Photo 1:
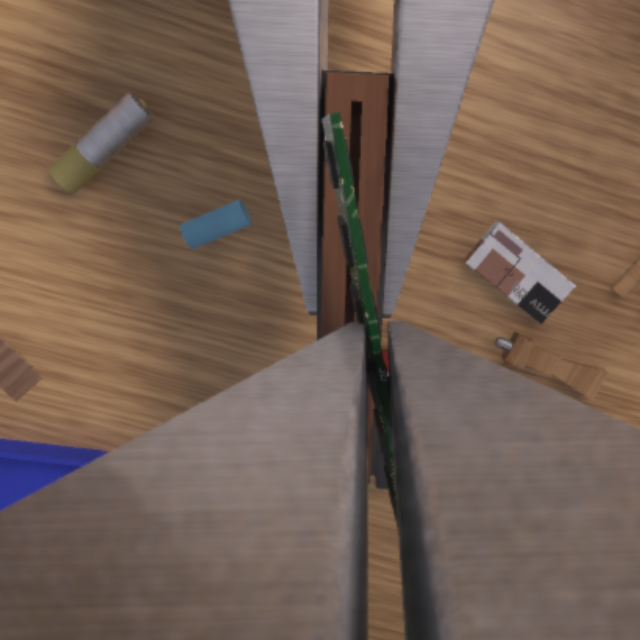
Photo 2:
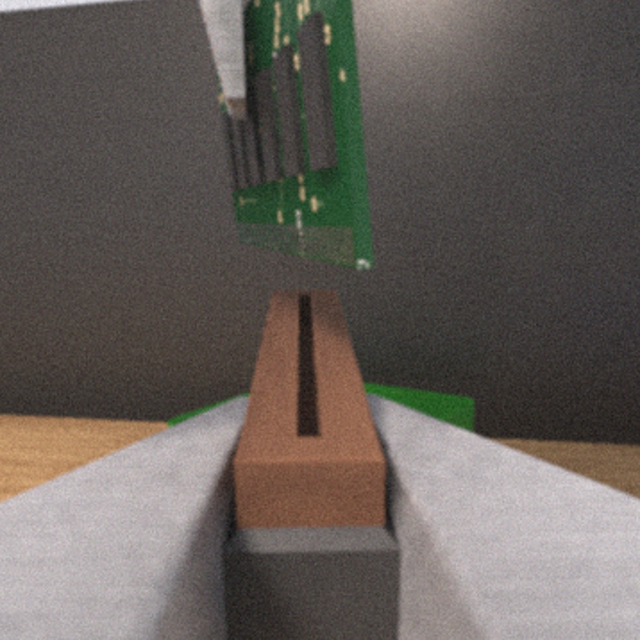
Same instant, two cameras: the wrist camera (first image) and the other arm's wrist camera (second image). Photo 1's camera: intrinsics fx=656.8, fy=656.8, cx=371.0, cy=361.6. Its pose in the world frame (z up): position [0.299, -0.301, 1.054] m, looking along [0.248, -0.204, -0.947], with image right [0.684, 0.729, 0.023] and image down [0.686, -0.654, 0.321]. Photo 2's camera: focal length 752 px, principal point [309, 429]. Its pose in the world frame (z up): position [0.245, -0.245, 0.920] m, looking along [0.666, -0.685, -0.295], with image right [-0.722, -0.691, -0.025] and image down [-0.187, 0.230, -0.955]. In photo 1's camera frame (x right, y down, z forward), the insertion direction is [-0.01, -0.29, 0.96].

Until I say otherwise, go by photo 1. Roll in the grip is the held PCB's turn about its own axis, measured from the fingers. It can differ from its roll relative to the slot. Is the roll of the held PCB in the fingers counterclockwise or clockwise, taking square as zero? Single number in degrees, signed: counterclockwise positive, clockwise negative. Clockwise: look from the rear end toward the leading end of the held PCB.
8
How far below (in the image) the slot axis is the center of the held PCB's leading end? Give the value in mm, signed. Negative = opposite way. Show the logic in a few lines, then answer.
Leading end at [363, 324], slot at [350, 297]
Gap along the axis ≈ 13.1 mm
Pushed straight in, it lands at [363, 311]
Its miss has a component of 14.4 px down in the image
Scale that way ≈ 4.07 px/mm
Offset = 14.4 / 4.07 = 3.5 mm
Final answer: 3.5
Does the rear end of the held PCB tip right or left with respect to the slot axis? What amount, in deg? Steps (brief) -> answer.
Leading end at [363, 324]
30 mm back along its center line: [379, 368]
If it were straight, that would be at [364, 362]
The difference has a component of 15.2 px right
At about 5.56 px/mm, that's 15.2 / 5.56 = 2.7 mm
Its rear end leans asin(2.7 / 30) = 5° that way, so its leading end points left
Final answer: 5 deg right
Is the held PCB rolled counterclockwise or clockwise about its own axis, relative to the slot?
counterclockwise
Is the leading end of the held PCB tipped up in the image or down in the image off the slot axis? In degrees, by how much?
2 deg up
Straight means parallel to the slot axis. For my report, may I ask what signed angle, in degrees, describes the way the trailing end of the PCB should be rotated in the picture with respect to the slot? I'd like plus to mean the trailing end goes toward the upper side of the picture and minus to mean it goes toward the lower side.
+2°
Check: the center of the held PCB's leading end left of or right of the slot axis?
right
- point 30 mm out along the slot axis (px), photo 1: [347, 326]
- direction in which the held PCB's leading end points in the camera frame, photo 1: [-0.11, -0.32, 0.94]
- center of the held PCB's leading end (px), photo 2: [282, 250]
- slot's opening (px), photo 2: [306, 339]
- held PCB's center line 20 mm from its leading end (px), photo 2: [266, 109]
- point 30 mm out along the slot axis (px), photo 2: [302, 130]
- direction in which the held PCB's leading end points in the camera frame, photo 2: [0.11, 0.95, 0.29]
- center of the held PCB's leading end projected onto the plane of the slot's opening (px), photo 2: [284, 335]
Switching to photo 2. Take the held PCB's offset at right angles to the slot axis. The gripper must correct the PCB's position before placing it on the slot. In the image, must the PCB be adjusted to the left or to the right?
To the right
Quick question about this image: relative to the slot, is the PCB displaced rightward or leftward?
It's displaced leftward.
